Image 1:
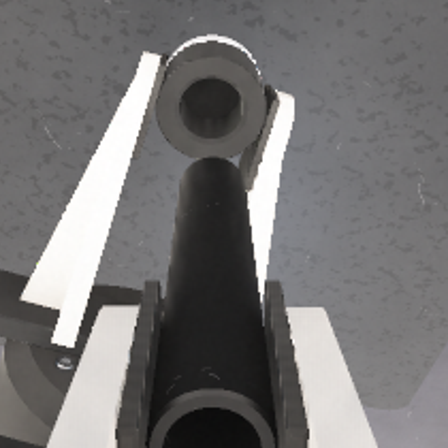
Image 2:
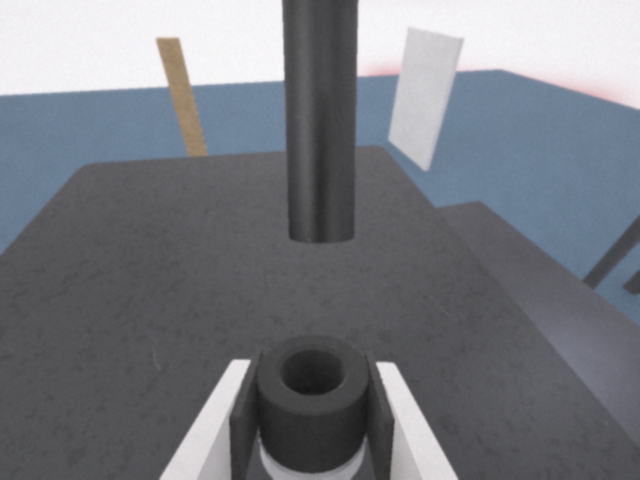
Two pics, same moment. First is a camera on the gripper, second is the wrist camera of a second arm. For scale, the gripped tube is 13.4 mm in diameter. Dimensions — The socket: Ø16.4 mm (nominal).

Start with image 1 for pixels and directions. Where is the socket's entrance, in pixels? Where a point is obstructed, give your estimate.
(211,110)

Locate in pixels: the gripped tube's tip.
(212,188)

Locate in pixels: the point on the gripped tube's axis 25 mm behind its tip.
(212,250)

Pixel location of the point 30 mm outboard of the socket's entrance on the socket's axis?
(210,159)

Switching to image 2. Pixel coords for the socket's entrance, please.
(312,366)

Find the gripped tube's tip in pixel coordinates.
(321,236)

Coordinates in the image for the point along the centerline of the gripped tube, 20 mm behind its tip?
(320,133)

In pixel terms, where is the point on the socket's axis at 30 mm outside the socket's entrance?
(313,253)

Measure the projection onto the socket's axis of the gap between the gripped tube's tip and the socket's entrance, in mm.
35.1

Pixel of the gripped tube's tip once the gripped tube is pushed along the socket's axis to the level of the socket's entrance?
(319,377)

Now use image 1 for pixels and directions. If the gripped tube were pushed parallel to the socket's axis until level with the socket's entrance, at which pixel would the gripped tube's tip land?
(213,125)

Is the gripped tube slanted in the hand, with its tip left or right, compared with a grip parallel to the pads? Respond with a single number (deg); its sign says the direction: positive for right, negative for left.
0

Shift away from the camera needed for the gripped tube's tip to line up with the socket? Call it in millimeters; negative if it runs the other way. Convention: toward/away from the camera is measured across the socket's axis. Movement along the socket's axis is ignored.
-4.0

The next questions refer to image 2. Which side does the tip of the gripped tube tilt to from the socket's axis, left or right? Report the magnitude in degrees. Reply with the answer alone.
1° right

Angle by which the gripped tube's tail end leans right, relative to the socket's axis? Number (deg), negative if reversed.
-1
